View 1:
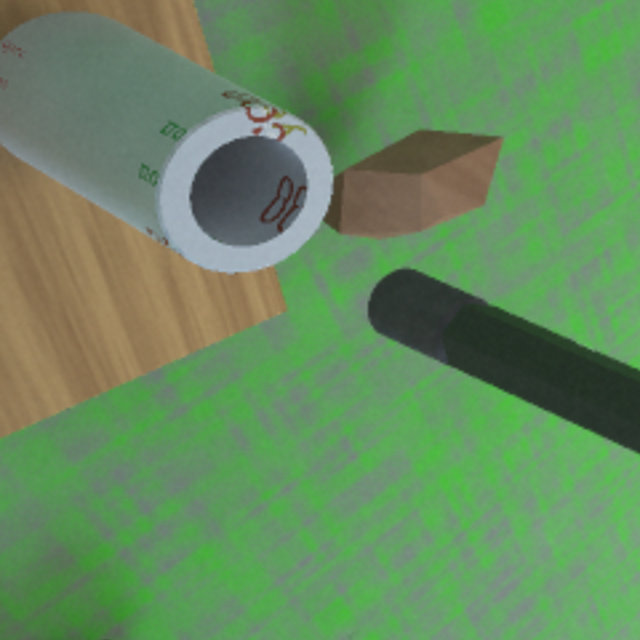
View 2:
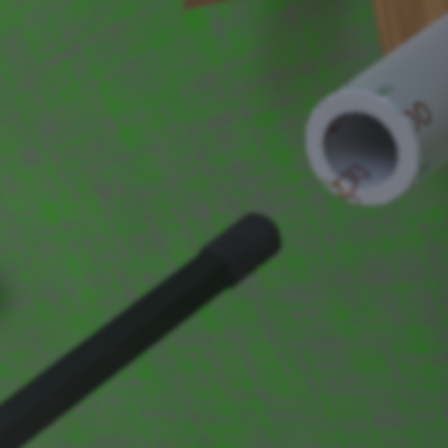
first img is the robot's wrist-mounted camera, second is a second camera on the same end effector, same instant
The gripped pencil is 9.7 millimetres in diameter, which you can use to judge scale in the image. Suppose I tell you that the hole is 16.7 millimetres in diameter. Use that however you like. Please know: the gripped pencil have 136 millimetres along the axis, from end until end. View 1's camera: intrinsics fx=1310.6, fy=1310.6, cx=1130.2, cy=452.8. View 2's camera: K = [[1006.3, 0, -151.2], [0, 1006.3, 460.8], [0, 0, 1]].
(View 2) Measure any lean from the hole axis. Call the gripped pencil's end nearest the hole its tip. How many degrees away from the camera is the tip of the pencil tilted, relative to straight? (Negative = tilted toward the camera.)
-4°
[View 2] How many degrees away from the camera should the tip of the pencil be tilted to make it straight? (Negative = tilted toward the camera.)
4°
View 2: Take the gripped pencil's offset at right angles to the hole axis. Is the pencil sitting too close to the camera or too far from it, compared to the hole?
Too close
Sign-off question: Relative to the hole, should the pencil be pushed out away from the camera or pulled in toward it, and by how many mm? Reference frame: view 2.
Out away from the camera, 3.4 mm
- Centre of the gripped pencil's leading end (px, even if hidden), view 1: [394, 300]
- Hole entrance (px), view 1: [250, 192]
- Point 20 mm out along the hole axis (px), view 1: [346, 246]
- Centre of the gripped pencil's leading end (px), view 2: [264, 232]
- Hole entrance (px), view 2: [359, 150]
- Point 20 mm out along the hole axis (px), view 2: [296, 197]
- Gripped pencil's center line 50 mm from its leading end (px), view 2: [71, 379]
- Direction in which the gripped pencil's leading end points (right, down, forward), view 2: [0.78, -0.58, 0.23]
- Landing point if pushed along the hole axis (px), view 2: [376, 148]
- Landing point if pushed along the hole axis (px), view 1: [225, 202]
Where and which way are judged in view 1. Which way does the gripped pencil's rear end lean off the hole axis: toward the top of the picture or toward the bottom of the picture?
Up
